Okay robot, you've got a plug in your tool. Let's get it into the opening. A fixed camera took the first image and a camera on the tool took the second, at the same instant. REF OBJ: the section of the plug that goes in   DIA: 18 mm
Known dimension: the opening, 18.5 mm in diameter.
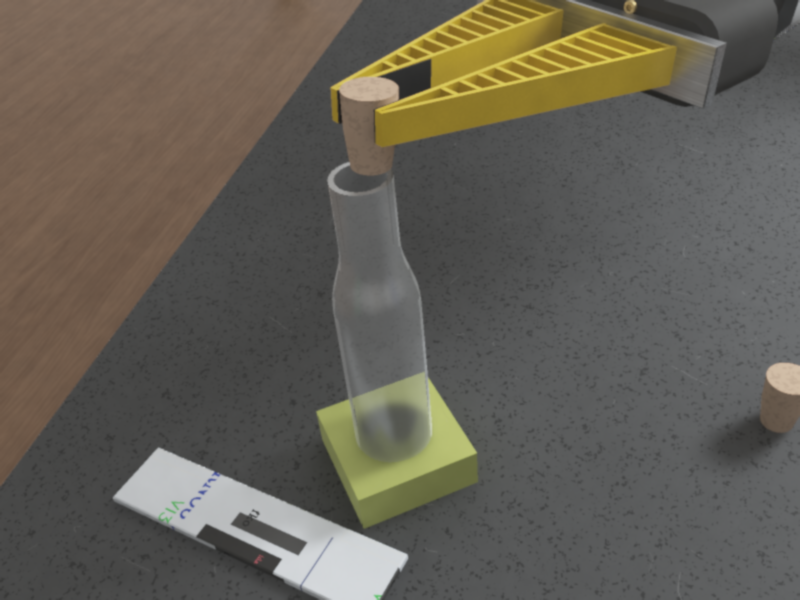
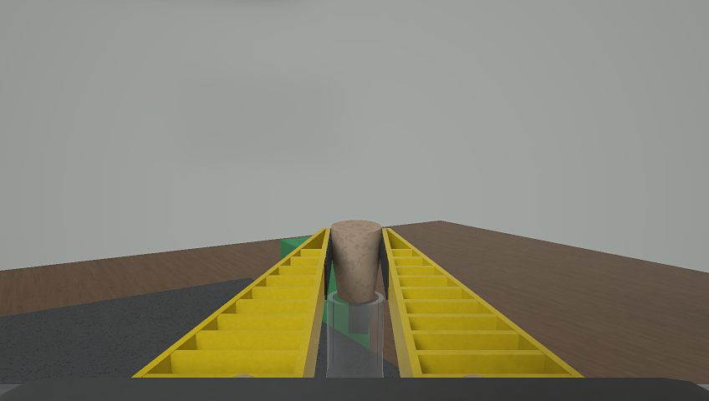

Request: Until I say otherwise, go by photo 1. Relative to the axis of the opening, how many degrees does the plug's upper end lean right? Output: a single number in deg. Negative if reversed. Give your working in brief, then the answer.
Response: Bottom at (371, 165)
20 mm back along its center line: (369, 111)
If it were straight, that would be at (364, 112)
The difference has a component of 5.0 px right
At about 3.05 px/mm, that's 5.0 / 3.05 = 1.6 mm
Its upper end leans asin(1.6 / 20) = 5° that way, so its bottom points left
Final answer: 5
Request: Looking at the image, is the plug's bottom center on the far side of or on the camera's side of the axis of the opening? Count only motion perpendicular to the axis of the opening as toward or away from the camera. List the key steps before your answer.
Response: Photo 1: bottom at (371, 165), opening at (360, 177)
Photo 2: bottom at (356, 295), opening at (355, 296)
Let g be the gap along the axis, d the offset away from photo 1's camera, and s the offset to the right in photo 1
s ≈ 4.2 mm
In photo 1 it looks 3.6 mm out along the axis: 0.85 g + 0.53 d = 3.6
In photo 2 it looks 0.1 mm across the axis (right is positive): 0.82 d - 0.57 s = 0.1
Solving: g = 2.3 mm, d = 3.0 mm
Final answer: Far side
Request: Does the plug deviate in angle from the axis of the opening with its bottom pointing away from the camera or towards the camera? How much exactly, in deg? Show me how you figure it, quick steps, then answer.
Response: Bottom at (371, 165)
20 mm back along its center line: (369, 111)
If it were straight, that would be at (364, 112)
The difference has a component of 1.3 px away from the camera
At about 1.45 px/mm, that's 1.3 / 1.45 = 0.9 mm
Its upper end leans asin(0.9 / 20) = 3° that way, so its bottom points towards the camera
Final answer: Towards, 3°
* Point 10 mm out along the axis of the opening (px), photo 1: (357, 151)
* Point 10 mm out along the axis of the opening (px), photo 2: (356, 272)
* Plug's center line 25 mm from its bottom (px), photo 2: (356, 233)
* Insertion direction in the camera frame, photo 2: [-0.01, 0.99, 0.12]
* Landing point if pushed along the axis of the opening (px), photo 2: (356, 301)
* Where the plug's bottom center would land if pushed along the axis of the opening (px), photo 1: (371, 171)
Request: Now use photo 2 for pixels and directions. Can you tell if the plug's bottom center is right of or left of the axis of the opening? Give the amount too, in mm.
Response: Right, 0.1 mm
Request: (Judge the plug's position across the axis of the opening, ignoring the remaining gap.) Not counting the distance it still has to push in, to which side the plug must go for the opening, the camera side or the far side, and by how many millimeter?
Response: To the far side, 5.2 mm.
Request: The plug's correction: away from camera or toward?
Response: Away from the camera.
